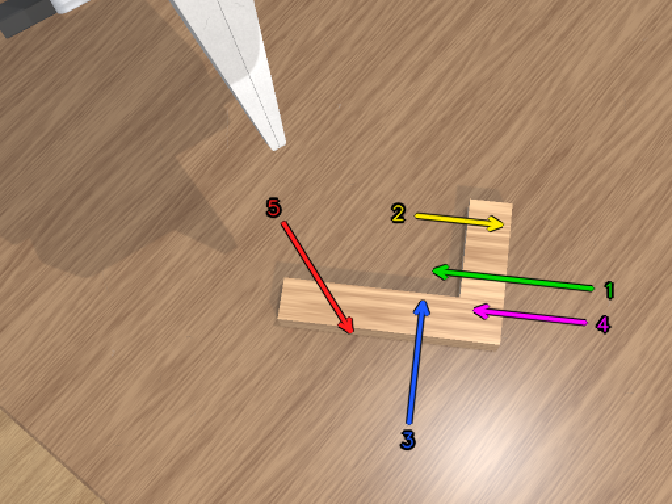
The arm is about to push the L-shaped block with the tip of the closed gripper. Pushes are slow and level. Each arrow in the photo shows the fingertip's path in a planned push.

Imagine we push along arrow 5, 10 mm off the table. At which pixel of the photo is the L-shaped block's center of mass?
(421, 294)

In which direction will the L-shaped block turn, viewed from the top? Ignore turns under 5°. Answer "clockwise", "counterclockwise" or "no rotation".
counterclockwise
